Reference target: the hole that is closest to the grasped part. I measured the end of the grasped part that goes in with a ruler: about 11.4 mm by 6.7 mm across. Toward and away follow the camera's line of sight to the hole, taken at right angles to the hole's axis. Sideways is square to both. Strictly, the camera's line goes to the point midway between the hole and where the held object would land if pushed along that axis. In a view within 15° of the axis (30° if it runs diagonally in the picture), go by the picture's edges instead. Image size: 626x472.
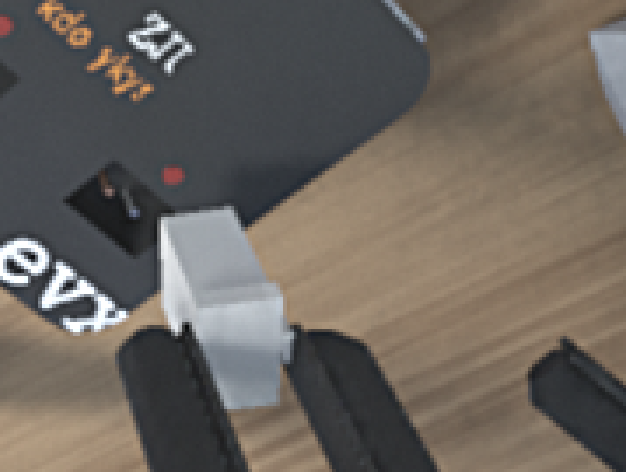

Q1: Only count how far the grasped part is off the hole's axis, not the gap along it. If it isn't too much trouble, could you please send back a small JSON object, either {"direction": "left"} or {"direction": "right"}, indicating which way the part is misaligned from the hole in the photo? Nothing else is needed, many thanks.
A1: {"direction": "right"}
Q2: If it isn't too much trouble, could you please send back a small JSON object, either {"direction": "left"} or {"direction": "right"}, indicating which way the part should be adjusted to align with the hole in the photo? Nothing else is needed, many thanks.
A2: {"direction": "left"}
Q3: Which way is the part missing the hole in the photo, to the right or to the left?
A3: It's missing it to the right.
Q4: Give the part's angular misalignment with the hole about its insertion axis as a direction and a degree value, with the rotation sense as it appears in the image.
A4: clockwise 38 deg
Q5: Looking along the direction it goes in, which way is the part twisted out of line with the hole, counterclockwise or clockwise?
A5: It's twisted 38° clockwise out of line.
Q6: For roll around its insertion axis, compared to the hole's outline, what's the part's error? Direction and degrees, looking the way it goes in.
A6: Clockwise 38°
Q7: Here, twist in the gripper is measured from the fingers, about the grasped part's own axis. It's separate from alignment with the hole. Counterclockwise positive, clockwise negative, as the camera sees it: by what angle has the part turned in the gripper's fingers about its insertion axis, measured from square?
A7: 12°
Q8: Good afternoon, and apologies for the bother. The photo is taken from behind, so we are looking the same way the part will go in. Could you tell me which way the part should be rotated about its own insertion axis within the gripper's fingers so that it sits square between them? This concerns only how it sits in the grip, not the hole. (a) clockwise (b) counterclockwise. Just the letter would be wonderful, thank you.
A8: a
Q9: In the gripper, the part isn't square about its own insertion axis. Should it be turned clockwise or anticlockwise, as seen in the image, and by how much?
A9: clockwise, 12°
